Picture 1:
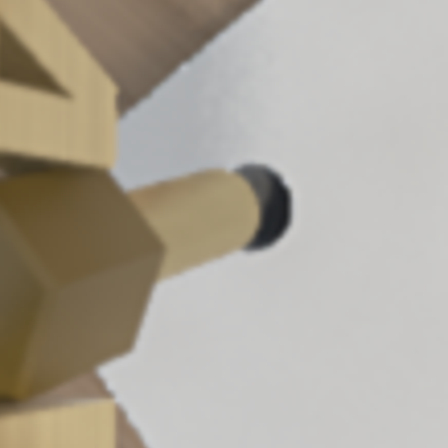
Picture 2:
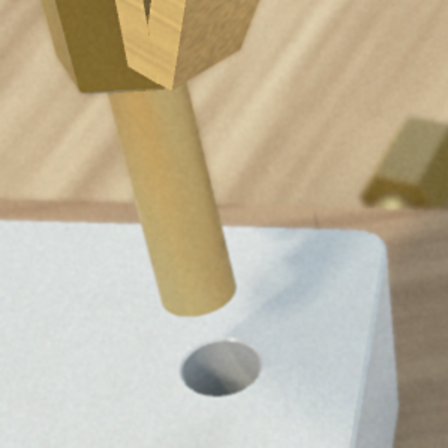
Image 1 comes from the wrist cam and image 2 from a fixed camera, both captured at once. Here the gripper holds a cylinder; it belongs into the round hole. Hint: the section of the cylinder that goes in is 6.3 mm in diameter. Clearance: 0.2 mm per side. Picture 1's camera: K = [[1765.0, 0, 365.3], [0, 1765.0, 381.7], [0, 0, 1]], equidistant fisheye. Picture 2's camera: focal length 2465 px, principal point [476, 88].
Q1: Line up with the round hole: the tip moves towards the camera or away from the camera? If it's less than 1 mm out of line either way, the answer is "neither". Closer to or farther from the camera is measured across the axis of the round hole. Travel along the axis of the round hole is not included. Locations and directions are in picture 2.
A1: neither

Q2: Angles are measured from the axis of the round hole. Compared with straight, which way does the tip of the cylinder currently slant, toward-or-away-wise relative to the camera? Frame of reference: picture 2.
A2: Toward the camera

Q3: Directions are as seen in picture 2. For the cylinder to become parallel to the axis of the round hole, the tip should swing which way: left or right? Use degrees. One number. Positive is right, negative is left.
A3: -5

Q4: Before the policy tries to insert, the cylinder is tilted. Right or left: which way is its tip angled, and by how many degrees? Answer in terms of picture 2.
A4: Right, 5 degrees
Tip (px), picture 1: [217, 212]
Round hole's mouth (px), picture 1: [250, 207]
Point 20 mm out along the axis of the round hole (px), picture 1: [141, 201]
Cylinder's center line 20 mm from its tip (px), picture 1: [93, 252]
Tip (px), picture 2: [198, 293]
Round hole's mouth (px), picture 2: [221, 366]
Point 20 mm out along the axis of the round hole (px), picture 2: [195, 186]
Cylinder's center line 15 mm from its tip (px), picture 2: [161, 142]
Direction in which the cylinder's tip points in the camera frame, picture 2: [0.14, 0.84, 0.53]
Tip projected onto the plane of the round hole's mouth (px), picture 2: [209, 369]
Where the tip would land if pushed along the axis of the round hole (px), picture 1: [260, 214]

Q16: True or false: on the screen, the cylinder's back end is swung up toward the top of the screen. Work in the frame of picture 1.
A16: False

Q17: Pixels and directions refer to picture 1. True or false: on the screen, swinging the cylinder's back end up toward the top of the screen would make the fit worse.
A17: False

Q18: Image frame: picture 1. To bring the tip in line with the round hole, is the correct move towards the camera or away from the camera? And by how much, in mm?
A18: 0.9 mm away
